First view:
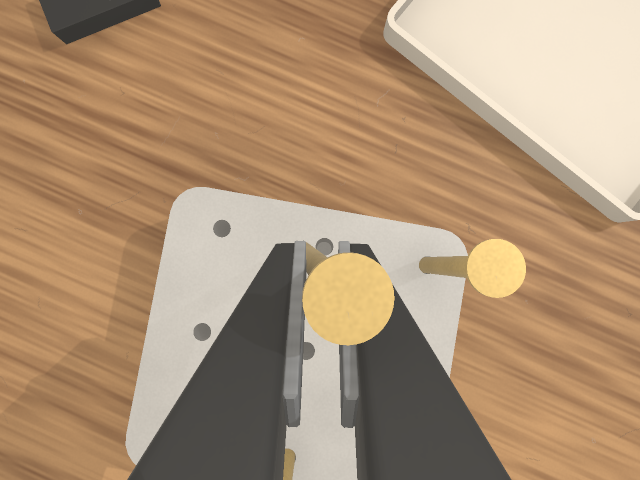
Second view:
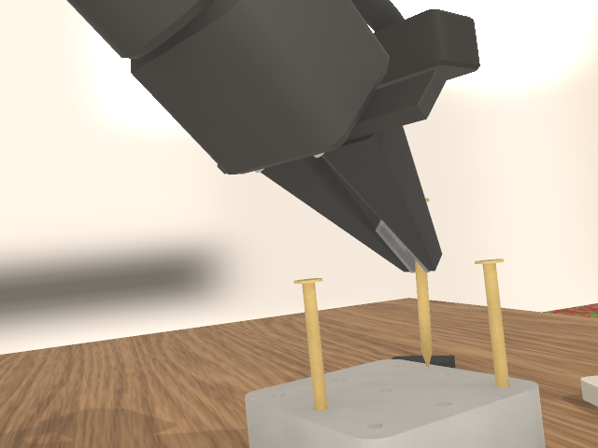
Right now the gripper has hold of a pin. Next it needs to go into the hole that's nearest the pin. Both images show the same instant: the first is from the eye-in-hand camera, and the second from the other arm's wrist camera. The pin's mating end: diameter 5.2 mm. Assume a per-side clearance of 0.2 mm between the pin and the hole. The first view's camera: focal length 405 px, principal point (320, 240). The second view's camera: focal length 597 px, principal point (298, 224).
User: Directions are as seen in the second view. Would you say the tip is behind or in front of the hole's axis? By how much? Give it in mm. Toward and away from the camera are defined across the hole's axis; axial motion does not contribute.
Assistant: Behind, 4 mm
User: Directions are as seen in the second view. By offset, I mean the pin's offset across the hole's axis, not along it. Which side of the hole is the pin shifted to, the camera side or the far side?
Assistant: The far side, 4 mm.
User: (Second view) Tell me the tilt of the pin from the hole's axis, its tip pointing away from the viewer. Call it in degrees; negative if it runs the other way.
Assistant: 9
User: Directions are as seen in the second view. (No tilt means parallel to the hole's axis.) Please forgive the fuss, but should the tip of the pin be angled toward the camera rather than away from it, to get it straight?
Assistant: Yes
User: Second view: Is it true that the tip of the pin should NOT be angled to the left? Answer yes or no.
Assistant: yes
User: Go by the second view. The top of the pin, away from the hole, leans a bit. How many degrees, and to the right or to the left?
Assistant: 2° to the right
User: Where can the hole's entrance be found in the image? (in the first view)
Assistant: (324, 246)
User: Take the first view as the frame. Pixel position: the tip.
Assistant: (300, 248)
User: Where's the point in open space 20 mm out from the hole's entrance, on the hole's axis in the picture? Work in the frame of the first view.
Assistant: (324, 244)
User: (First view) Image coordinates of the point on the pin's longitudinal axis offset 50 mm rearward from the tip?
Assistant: (320, 269)
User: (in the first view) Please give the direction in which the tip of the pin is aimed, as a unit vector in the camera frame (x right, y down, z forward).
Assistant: [-0.12, -0.06, 0.99]
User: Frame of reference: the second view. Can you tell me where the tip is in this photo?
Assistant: (427, 366)
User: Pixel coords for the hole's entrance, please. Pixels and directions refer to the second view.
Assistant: (442, 374)
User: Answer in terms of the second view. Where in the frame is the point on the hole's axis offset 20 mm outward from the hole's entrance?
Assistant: (437, 330)
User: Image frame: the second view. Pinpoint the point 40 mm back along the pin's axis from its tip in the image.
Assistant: (421, 282)
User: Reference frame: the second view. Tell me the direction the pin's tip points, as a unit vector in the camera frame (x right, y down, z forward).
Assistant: [0.10, 0.99, 0.13]
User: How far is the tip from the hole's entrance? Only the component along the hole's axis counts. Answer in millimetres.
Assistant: 3 mm
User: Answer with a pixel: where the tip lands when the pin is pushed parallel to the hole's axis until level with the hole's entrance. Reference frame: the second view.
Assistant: (428, 373)
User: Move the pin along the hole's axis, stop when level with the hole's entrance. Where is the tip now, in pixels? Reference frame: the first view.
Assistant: (301, 248)
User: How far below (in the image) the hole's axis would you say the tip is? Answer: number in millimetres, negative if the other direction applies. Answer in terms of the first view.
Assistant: 1
